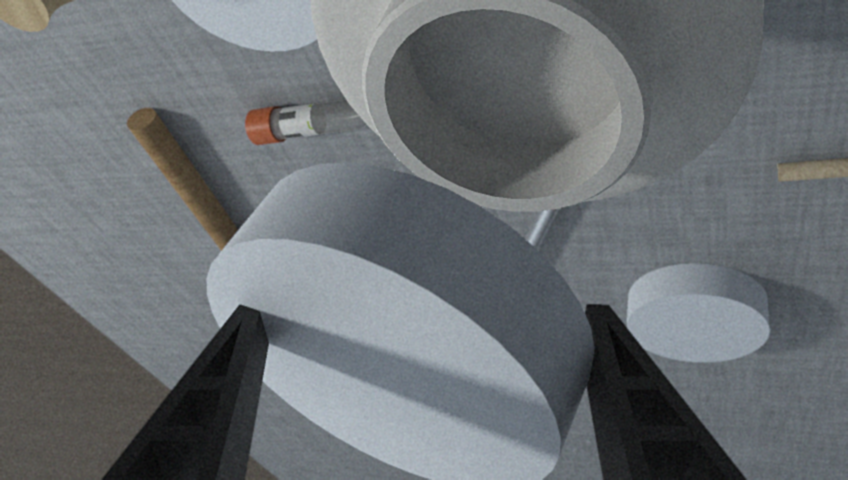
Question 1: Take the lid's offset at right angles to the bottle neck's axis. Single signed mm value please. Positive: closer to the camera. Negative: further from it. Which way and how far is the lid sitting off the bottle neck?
-11.7

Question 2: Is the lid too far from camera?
Yes

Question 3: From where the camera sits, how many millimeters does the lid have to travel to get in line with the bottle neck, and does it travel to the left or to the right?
3.0 mm, to the right

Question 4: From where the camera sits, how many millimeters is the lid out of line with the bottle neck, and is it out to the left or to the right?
3.0 mm, to the left

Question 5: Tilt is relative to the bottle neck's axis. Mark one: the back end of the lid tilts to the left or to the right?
left
